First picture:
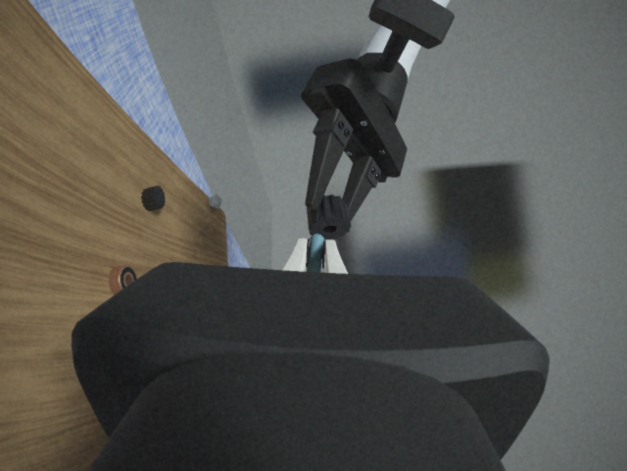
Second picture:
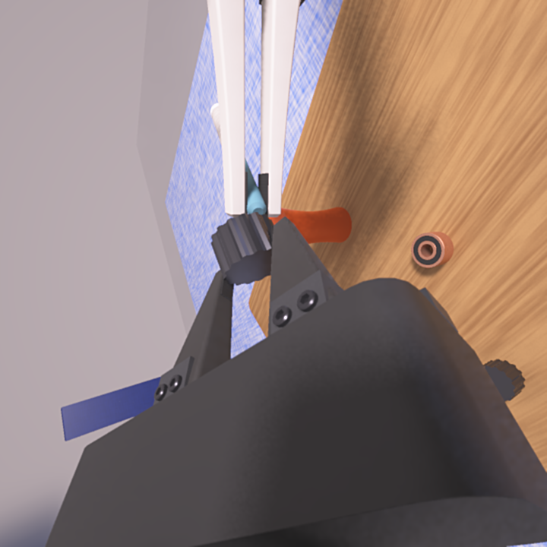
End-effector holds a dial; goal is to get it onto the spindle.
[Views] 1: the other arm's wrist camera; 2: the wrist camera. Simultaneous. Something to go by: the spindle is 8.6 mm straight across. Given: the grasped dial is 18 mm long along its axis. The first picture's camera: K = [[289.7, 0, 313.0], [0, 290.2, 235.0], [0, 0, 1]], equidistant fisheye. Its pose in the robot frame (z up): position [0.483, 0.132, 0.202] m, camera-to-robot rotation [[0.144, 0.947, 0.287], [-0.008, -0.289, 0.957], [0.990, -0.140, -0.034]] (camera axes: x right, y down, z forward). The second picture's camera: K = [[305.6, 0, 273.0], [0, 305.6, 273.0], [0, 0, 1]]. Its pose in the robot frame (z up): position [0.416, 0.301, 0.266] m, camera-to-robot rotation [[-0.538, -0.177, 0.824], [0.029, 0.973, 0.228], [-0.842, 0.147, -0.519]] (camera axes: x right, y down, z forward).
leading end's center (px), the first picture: (330, 229)
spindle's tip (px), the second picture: (257, 212)
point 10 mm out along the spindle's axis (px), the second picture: (263, 226)
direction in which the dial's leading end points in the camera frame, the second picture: [-0.37, -0.85, 0.38]
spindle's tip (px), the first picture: (317, 235)
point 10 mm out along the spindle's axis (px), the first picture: (319, 220)
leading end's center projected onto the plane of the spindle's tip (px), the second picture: (239, 224)
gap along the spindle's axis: 6.8 mm

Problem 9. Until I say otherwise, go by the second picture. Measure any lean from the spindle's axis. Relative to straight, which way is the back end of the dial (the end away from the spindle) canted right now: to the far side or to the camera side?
Far side

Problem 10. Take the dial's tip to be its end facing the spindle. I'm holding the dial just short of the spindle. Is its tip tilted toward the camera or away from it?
Toward the camera.

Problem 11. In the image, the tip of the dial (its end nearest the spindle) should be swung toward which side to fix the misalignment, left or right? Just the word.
right

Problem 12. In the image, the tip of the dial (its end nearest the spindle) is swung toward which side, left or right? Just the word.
left
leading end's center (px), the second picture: (242, 233)
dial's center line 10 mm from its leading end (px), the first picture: (328, 216)
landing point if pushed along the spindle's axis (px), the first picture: (329, 239)
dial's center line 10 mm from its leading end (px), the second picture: (250, 252)

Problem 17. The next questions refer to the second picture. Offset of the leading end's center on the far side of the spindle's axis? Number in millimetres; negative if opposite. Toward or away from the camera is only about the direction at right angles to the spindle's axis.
2.8

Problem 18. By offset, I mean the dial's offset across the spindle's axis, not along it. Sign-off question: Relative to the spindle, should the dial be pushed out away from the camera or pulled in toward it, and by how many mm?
In toward the camera, 2.8 mm
